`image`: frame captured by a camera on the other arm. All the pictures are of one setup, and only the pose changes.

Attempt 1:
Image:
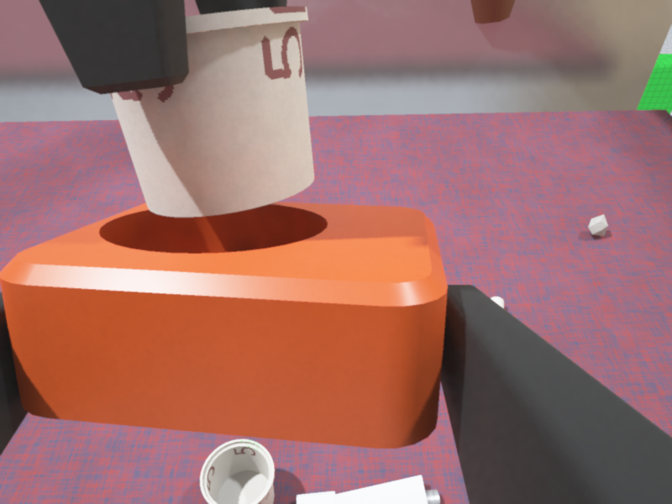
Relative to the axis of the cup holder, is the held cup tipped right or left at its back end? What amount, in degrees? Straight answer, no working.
left, 9 deg
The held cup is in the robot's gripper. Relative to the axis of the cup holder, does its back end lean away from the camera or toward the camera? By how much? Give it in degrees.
toward, 5 deg
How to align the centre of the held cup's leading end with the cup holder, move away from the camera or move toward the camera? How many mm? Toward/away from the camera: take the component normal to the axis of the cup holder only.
toward, 6.3 mm
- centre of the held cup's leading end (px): (232, 188)
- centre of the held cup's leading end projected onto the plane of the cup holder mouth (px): (233, 214)
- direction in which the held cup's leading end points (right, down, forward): [0.12, 0.92, 0.38]

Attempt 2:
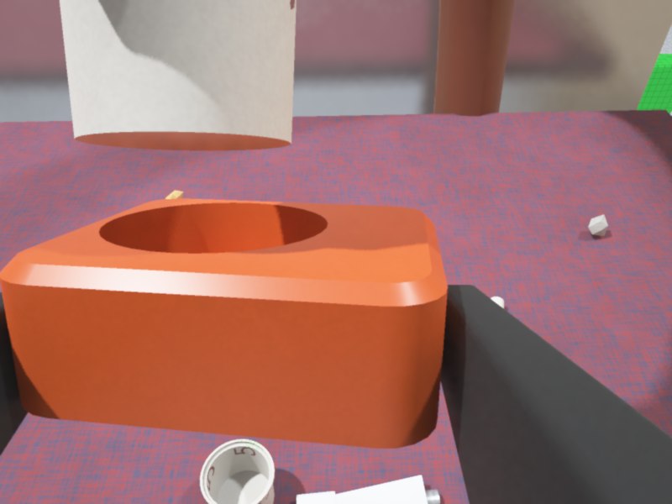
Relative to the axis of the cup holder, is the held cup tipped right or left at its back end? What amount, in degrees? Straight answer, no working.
right, 2 deg
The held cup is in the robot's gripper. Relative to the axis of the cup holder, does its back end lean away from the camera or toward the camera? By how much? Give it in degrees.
away, 9 deg
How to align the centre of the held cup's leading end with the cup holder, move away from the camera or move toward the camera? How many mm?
away, 9.2 mm
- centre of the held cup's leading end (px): (188, 142)
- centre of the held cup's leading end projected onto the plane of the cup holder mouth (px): (194, 237)
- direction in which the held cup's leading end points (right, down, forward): [0.00, 0.99, 0.11]

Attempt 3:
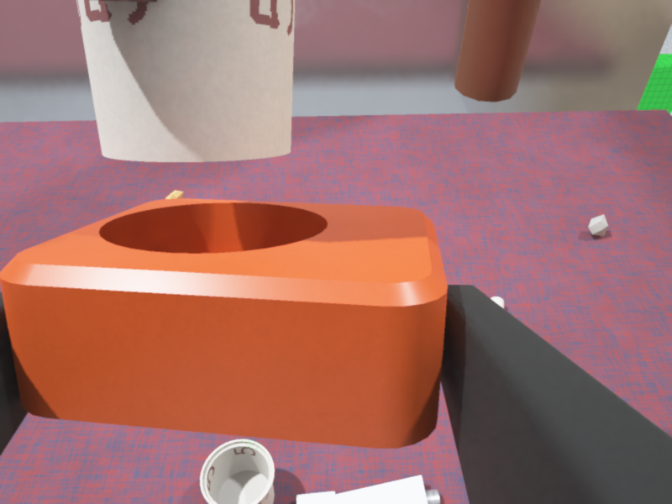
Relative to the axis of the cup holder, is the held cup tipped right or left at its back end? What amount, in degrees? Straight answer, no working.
0 deg
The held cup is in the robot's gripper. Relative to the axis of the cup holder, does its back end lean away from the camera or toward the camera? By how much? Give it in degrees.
0 deg
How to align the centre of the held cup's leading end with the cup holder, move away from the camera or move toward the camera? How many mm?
toward, 1.0 mm
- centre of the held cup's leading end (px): (200, 151)
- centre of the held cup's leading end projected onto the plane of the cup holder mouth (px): (204, 222)
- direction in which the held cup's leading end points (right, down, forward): [-0.01, 0.96, 0.28]

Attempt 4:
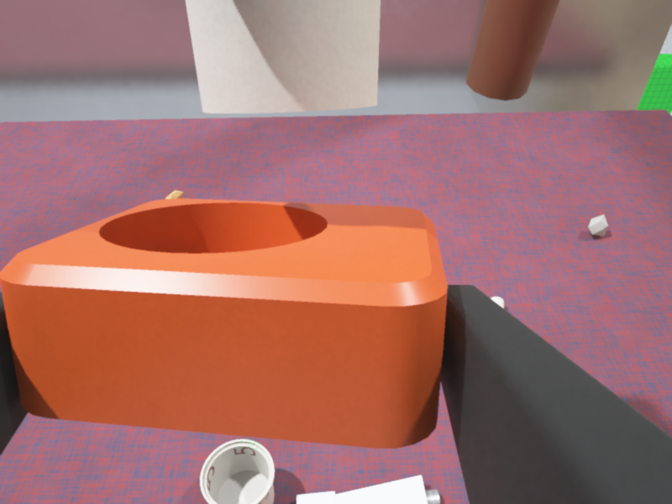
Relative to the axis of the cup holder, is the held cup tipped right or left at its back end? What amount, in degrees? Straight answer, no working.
left, 3 deg
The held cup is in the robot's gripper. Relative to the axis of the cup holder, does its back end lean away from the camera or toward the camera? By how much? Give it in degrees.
toward, 1 deg
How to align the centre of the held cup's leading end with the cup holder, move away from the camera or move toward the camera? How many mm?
toward, 5.0 mm
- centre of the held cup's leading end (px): (290, 107)
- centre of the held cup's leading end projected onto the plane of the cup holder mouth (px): (292, 215)
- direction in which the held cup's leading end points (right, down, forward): [0.04, 0.95, 0.31]
